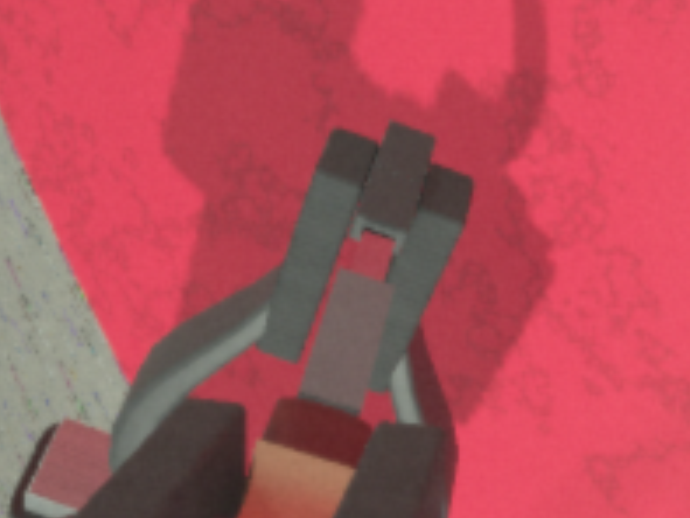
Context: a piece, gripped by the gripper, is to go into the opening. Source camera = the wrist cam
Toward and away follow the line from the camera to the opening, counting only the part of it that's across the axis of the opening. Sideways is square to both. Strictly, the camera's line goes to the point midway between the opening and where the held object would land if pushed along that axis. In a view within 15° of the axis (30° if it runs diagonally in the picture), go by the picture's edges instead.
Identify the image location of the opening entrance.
[377, 236]

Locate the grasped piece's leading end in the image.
[378, 240]

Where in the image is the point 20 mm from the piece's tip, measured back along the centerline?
[346, 344]

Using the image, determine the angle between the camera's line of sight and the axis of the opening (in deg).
40°

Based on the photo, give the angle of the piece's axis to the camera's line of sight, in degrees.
40°

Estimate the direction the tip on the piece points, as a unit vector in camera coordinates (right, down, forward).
[0.06, -0.70, 0.71]

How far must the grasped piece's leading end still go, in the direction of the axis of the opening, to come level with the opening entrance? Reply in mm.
2.4 mm

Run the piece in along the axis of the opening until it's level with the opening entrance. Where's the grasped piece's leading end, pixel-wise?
[381, 229]

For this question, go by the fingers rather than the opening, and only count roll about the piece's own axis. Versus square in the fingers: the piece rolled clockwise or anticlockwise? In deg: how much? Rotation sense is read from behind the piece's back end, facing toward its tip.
Can't tell exactly from this view: probably between 23° clockwise and 10° anticlockwise. I'd look again from closer, or from another side.

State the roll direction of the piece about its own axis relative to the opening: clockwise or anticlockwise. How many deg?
Can't tell exactly from this view: somewhere between 22° clockwise and 11° anticlockwise. I'd look again from closer, or from another side.

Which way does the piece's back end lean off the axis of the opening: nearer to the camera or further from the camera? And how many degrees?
0°

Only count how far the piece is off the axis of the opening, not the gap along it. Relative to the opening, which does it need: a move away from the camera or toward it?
away

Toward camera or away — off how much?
1.4 mm toward the camera.

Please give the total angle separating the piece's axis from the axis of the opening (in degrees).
0°
